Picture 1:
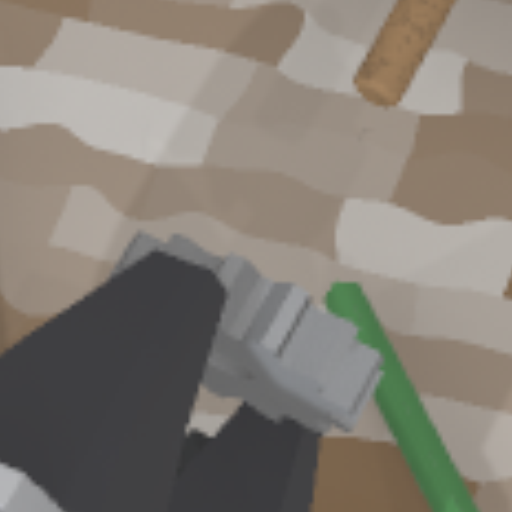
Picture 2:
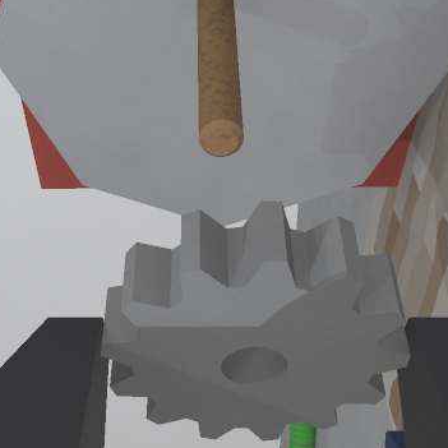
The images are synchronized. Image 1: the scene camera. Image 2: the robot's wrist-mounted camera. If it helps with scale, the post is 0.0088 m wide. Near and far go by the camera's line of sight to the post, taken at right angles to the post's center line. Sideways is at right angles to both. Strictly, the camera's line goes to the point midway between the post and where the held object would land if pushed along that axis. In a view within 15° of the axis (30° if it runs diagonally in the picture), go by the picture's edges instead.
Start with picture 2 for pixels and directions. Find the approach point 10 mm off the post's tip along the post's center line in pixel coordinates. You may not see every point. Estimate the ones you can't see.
(222, 176)
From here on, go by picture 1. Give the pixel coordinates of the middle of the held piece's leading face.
(258, 307)
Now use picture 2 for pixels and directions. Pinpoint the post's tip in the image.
(221, 142)
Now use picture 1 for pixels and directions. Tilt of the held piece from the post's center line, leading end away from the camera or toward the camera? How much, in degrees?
0°
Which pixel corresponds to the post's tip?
(373, 96)
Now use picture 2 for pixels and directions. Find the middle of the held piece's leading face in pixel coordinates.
(251, 310)
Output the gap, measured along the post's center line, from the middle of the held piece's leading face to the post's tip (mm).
41.4 mm
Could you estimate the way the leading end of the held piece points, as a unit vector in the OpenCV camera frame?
[0.00, -0.81, 0.59]
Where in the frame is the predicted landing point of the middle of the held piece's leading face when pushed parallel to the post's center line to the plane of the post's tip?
(240, 149)
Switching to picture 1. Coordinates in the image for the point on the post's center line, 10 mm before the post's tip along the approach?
(346, 144)
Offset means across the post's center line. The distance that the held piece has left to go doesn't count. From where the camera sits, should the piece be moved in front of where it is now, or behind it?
in front
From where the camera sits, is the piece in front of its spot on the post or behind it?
behind
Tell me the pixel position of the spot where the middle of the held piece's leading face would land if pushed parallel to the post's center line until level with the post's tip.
(370, 104)
